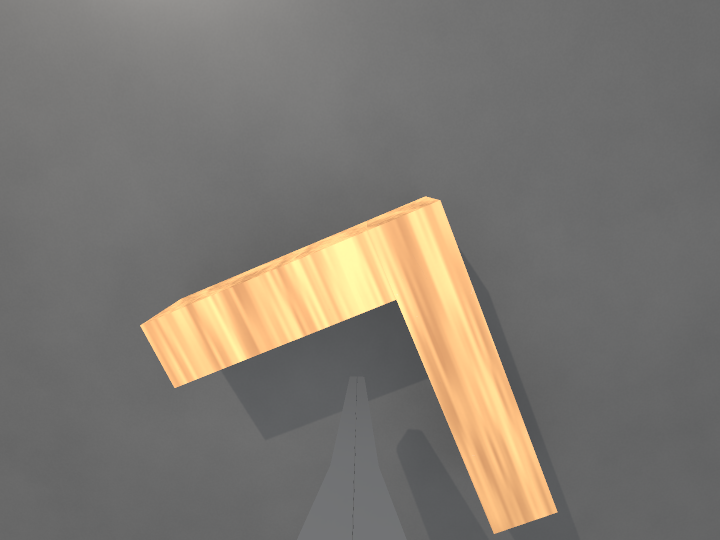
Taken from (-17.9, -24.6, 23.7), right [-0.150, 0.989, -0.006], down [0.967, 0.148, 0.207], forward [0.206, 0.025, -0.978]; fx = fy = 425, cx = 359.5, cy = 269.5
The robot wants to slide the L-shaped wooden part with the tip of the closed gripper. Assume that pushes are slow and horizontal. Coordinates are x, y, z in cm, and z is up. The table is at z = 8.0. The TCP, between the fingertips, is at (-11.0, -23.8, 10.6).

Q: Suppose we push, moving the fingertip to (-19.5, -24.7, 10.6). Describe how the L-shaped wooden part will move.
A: It slides, and turns clockwise by about 25° (seen from above).

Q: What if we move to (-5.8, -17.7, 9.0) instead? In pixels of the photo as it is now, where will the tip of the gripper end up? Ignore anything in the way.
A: (487, 512)

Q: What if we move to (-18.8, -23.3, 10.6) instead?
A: (411, 156)

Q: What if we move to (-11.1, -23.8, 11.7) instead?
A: (356, 405)

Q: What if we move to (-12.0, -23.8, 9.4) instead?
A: (361, 351)
